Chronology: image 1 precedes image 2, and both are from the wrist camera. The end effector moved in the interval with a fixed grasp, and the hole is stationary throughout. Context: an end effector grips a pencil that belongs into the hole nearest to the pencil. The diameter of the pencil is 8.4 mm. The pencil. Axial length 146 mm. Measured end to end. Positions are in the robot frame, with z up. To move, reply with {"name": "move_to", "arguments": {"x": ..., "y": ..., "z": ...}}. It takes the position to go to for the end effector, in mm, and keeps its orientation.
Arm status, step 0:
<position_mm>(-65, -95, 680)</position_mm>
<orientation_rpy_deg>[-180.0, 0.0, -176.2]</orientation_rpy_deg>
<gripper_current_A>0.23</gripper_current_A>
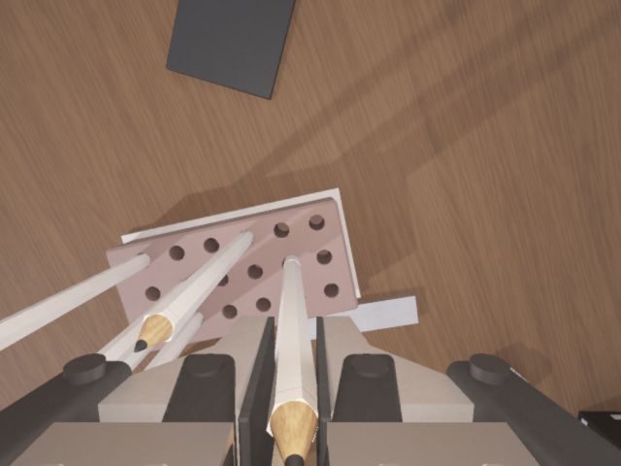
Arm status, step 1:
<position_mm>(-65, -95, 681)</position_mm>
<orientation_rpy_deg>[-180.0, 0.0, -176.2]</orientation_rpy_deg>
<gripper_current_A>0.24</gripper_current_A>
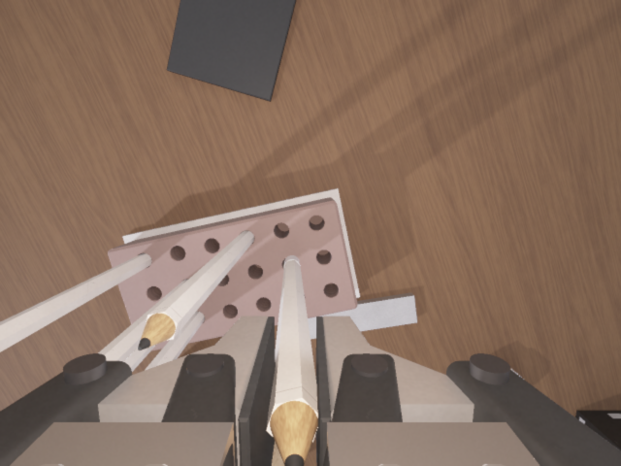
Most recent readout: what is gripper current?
0.24 A
